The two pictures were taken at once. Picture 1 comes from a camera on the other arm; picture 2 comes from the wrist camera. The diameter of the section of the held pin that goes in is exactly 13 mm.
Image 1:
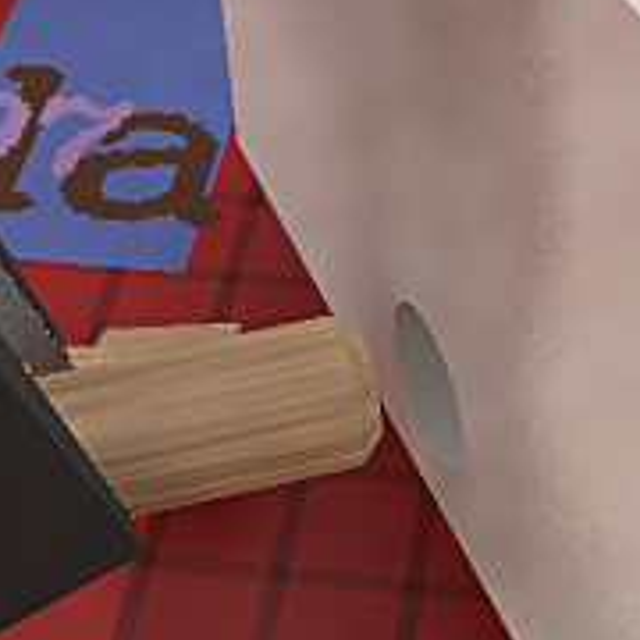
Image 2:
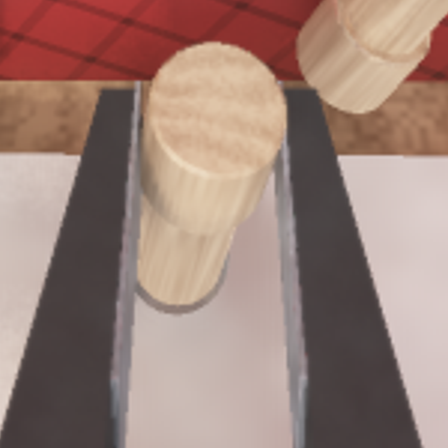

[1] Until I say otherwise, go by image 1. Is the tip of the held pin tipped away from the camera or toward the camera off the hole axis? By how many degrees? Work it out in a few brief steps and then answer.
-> If it were straight, the held pin would be seen about 77° from end-on
It's seen about 82° from end-on
Its rear end leans 82 - 77 = 5° away from the camera, so its tip points toward the camera
Answer: Toward, 5°

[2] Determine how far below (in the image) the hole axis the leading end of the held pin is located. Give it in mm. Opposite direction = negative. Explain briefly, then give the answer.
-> Tip at (368, 385), hole at (428, 385)
Gap along the axis ≈ 5.5 mm
Pushed straight in, it lands at (428, 365)
Its miss has a component of 18.2 px up in the image
Scale that way ≈ 11.56 px/mm
Offset = 18.2 / 11.56 = 1.6 mm
Answer: -1.6

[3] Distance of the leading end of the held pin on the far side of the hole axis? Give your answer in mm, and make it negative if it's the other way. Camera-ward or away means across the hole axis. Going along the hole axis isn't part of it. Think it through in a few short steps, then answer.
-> Image 1: tip at (368, 385), hole at (428, 385)
Image 2: tip at (175, 258), hole at (177, 255)
Let g be the gap along the axis, d the offset away from image 1's camera, and s the offset downward in image 1
s ≈ -1.6 mm
In image 1 it looks 4.8 mm out along the axis: 0.97 g + 0.26 d = 4.8
In image 2 it looks -0.3 mm across the axis (right is positive): 0.7 d - 0.71 s = -0.3
Solving: g = 5.5 mm, d = -2.1 mm
Answer: -2.1
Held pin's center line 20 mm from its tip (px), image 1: (136, 435)
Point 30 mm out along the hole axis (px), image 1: (95, 495)
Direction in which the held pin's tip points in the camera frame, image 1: [0.97, -0.19, 0.17]
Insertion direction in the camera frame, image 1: [0.92, -0.28, 0.27]
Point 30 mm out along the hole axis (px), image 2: (173, 156)
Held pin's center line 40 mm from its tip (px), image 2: (215, 116)
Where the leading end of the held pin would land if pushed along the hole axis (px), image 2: (176, 275)
